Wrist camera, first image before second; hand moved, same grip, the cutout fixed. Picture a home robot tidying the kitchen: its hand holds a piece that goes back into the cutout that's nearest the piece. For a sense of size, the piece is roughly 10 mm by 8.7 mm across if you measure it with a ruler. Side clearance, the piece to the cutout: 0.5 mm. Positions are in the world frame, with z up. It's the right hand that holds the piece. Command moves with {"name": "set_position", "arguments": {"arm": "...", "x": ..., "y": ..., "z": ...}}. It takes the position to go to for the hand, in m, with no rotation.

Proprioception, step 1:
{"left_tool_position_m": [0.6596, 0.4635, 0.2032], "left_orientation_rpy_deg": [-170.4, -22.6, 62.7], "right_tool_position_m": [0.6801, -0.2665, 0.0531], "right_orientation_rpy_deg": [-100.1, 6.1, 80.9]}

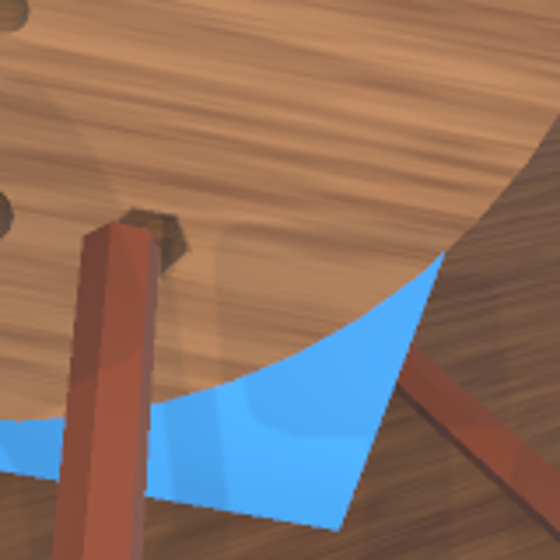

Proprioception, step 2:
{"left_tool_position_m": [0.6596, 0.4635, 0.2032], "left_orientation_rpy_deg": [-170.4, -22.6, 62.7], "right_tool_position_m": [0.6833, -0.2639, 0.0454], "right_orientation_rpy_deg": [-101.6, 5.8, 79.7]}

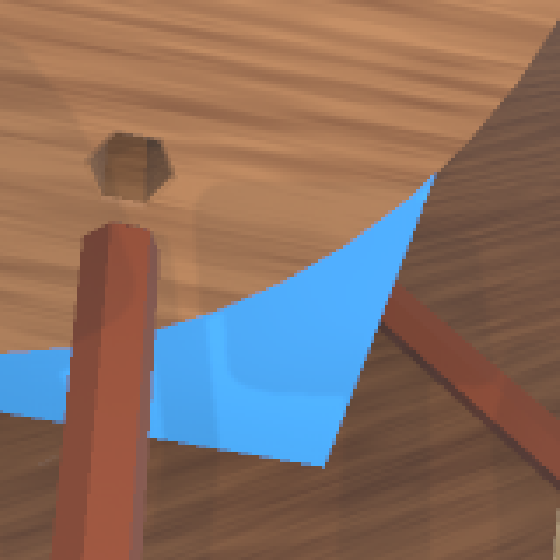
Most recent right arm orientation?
[-101.6, 5.8, 79.7]
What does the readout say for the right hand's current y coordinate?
-0.2639
